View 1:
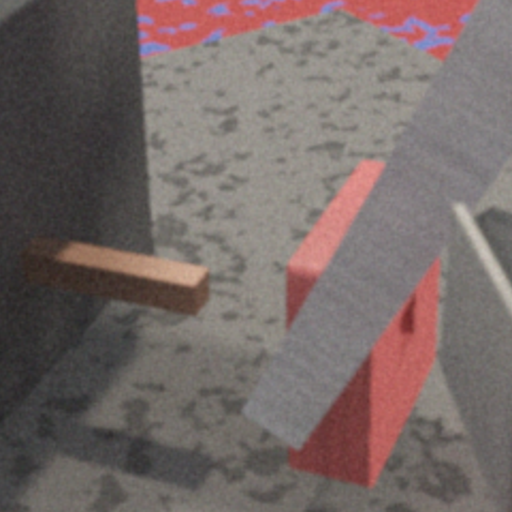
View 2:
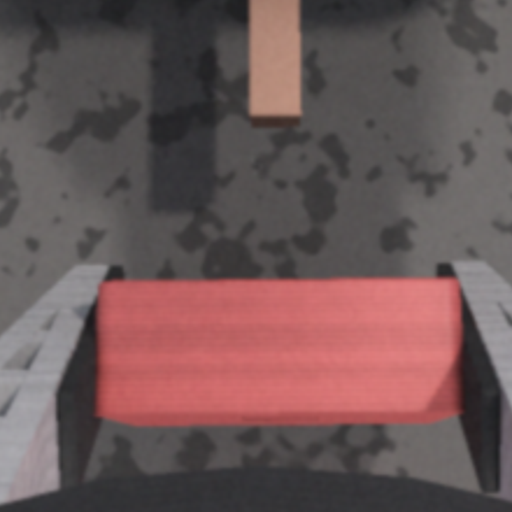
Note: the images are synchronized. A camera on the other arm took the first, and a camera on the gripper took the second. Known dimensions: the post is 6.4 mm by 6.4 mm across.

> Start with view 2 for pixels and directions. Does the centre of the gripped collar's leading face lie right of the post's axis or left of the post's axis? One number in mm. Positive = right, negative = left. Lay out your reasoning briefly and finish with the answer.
Leading end at (279, 301), post at (275, 121)
Gap along the axis ≈ 23.0 mm
Pushed straight on, it lands at (277, 118)
Its miss has a component of 2.1 px right
Scale that way ≈ 7.86 px/mm
Offset = 2.1 / 7.86 = 0.3 mm
Final answer: 0.3
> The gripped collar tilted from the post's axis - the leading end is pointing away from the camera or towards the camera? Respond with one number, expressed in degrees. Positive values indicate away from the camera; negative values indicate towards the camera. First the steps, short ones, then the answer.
If it were straight, the gripped collar would be seen about 83° from end-on
It's seen about 83° from end-on
Its tail end leans 83 - 83 = 0°
Final answer: 0
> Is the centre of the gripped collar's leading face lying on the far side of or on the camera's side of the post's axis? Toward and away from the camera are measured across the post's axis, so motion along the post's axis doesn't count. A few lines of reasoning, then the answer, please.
View 2: leading end at (279, 301), post at (275, 121)
View 1: leading end at (327, 310), post at (202, 292)
Let g be the gap along the axis, d the offset away from view 2's camera, and s the offset to the right in view 2
s ≈ 0.3 mm
In view 2 it looks 21.9 mm out along the axis: 0.97 g + 0.25 d = 21.9
In view 1 it looks -1.2 mm across the axis (down is positive): 0.83 d - 0.56 s = -1.2
Solving: g = 22.9 mm, d = -1.2 mm
Final answer: camera's side
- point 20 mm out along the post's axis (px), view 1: (309, 314)
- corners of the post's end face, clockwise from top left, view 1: (208, 268), (210, 298), (195, 317), (194, 286)
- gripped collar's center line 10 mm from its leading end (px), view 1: (384, 321)
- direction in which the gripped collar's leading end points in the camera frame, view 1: [-0.90, -0.16, 0.40]
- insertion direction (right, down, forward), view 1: [-0.90, -0.16, 0.40]
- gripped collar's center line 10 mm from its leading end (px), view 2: (280, 384)
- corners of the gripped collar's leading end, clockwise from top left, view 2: (95, 280), (461, 276), (426, 317), (136, 320)
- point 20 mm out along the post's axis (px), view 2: (277, 278)
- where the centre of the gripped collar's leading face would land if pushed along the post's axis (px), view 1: (202, 285)
